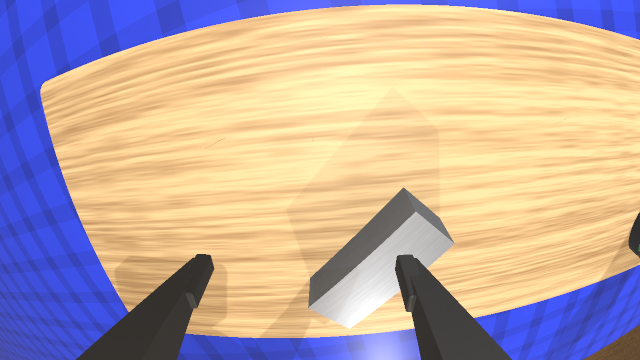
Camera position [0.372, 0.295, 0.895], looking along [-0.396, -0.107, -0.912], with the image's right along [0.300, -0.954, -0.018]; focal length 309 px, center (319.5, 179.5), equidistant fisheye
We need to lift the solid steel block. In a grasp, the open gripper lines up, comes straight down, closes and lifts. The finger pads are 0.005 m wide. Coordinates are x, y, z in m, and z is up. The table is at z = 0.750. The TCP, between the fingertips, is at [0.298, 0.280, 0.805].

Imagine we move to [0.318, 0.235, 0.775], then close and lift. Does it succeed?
No.

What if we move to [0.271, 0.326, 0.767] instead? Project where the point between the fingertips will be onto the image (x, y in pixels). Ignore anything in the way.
[210, 230]

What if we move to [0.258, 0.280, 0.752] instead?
[289, 256]

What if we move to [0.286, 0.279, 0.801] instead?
[299, 280]

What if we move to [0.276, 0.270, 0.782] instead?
[313, 272]
